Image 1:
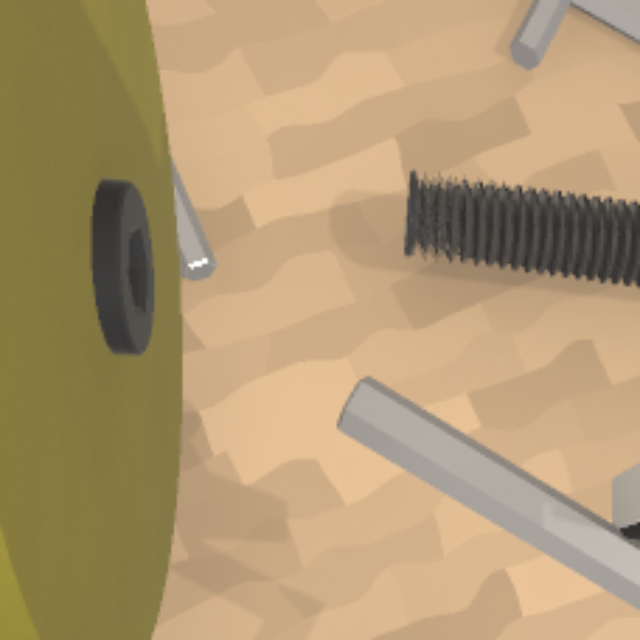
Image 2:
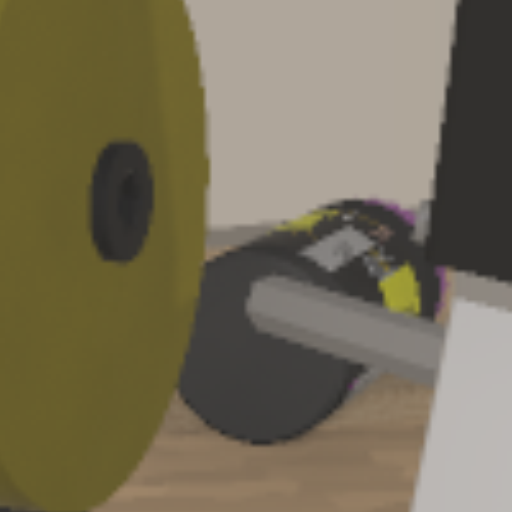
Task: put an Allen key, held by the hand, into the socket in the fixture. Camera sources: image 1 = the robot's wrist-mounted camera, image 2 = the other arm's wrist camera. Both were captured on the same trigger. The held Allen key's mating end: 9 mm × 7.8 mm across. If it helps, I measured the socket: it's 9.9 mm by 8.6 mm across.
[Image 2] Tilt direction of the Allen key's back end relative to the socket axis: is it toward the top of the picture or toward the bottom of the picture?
Down

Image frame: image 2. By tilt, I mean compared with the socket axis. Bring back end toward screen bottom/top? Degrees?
Toward screen top, 9°

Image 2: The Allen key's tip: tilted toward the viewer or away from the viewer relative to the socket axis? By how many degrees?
27° away

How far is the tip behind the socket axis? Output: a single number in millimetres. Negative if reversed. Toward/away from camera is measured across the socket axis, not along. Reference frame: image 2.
-7.3

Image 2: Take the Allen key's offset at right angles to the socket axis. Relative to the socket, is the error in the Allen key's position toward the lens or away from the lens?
Toward the lens

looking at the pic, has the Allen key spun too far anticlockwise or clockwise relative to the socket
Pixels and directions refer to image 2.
anticlockwise

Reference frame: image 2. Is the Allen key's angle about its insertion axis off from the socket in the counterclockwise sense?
Yes.

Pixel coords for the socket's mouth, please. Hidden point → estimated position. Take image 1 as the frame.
(138, 271)

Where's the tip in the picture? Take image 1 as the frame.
(350, 400)

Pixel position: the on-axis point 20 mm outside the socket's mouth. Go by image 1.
(300, 284)

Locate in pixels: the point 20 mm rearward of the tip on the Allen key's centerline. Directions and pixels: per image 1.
(472, 474)

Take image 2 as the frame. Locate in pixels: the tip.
(263, 301)

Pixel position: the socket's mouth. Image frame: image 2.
(131, 201)

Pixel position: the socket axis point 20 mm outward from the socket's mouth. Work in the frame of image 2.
(245, 209)

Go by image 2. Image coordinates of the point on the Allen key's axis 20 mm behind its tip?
(355, 330)

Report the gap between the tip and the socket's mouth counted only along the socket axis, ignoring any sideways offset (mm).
26.7

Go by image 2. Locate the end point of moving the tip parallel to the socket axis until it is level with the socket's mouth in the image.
(107, 288)

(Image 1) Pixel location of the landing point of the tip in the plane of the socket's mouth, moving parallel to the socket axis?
(154, 387)
